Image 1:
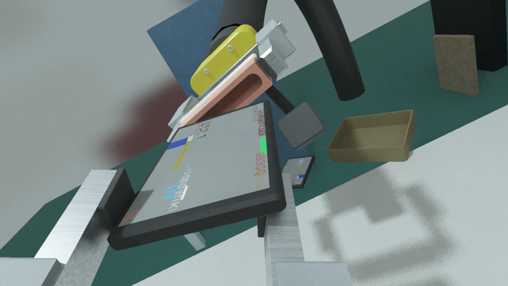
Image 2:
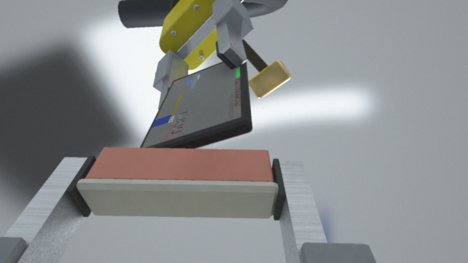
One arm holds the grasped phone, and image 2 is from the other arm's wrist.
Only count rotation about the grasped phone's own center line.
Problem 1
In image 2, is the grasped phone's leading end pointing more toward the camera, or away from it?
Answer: Toward
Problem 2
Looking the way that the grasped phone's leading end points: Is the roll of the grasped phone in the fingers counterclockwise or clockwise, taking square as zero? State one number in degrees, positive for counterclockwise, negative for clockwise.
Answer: 20.8
